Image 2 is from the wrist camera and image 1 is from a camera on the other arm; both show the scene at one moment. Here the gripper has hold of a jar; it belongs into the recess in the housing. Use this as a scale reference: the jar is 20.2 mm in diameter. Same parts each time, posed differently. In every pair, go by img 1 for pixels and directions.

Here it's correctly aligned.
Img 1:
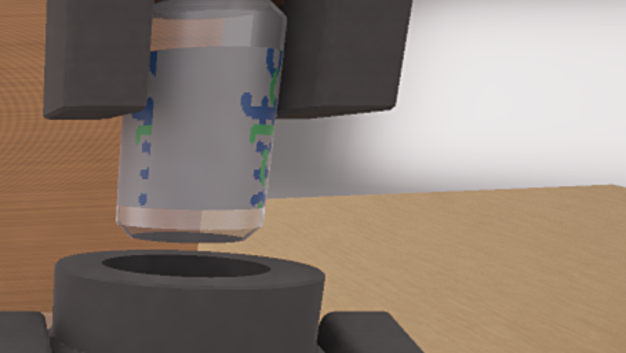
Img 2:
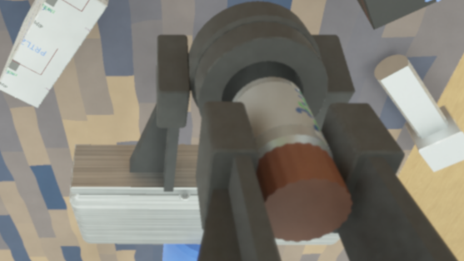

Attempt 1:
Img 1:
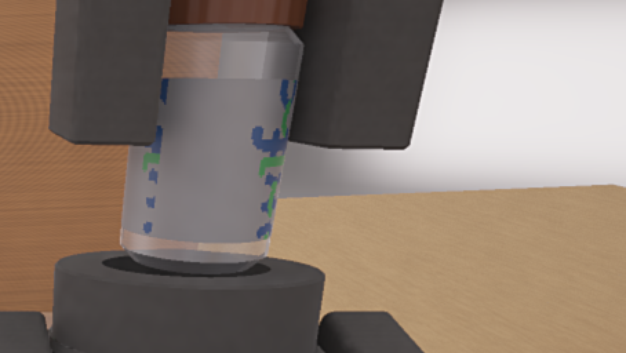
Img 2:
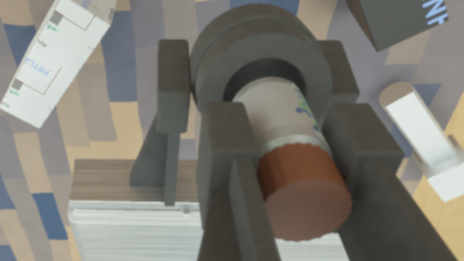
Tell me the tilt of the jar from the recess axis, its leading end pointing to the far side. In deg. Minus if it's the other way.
5

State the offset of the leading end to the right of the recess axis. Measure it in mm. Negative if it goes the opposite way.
0.8

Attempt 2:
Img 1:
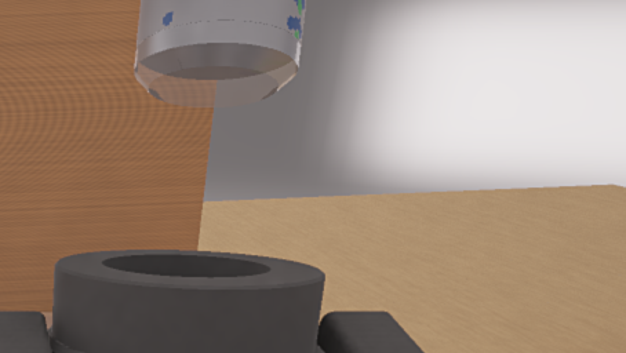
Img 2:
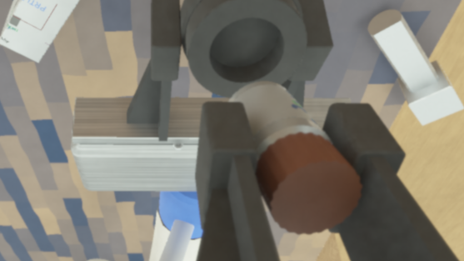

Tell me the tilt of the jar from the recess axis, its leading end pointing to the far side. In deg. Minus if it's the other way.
-14

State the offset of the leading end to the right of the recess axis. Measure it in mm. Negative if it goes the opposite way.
1.5

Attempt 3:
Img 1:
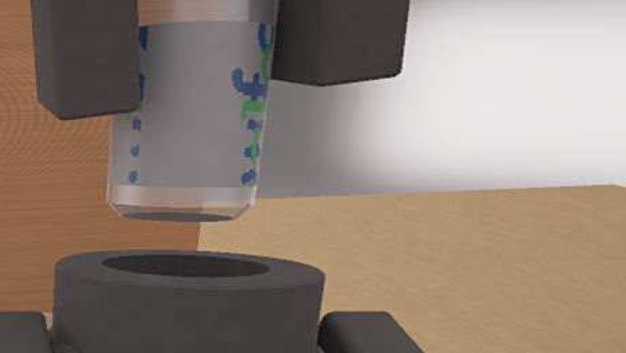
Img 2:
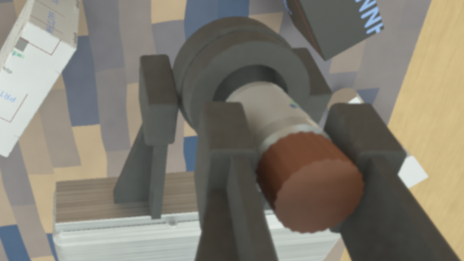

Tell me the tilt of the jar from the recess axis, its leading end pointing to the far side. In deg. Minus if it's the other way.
0

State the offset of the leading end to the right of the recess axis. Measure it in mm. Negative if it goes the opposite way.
-1.5
